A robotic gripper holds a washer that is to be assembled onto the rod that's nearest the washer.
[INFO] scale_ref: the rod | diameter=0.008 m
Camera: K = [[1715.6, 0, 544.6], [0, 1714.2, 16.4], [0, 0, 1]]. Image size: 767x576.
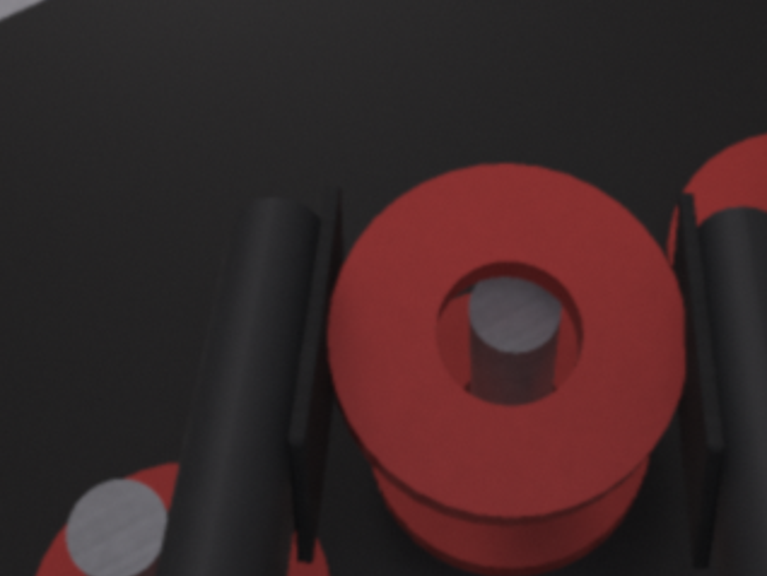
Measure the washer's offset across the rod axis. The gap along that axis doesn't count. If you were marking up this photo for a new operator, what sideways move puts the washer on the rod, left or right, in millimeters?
Right, 1 mm
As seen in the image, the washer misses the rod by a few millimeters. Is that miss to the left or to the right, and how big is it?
To the left, 1 mm
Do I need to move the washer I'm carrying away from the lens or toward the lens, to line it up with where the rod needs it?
I need to move it away from the lens.
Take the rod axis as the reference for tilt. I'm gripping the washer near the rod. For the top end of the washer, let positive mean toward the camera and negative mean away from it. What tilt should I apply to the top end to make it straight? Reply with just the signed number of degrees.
-4
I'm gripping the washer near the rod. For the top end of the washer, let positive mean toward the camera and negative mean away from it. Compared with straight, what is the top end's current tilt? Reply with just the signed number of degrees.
4
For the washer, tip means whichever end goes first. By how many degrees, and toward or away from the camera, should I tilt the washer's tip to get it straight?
4 degrees, toward the camera.
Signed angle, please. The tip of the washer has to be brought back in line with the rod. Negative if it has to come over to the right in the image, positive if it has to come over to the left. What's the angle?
-4°
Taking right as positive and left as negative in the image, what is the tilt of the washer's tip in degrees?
-4°
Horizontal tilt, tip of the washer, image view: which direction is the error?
Left
